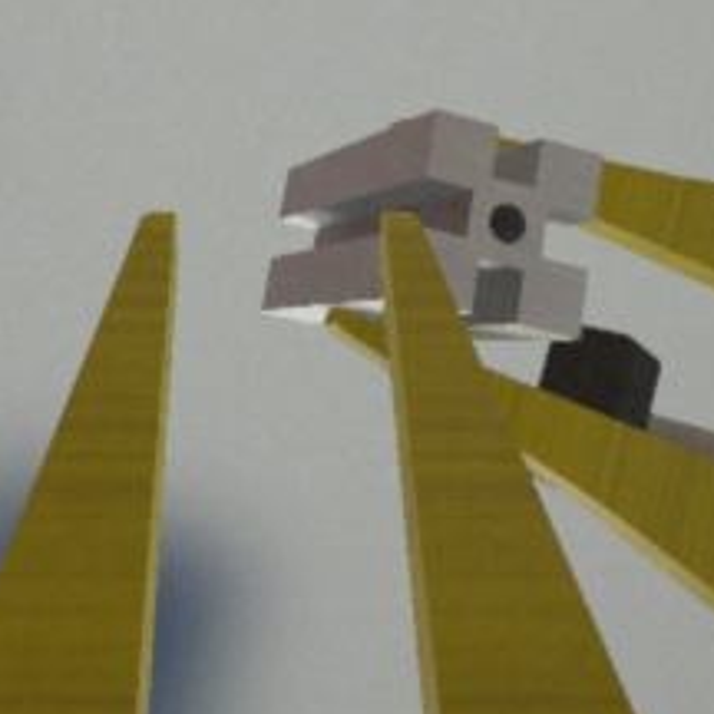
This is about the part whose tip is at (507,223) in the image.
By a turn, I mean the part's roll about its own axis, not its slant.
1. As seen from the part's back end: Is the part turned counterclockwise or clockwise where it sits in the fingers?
Clockwise
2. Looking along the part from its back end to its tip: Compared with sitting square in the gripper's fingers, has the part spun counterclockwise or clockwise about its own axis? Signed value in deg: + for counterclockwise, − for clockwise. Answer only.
-9
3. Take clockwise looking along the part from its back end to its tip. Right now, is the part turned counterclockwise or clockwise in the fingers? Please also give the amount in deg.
Clockwise, 9 degrees
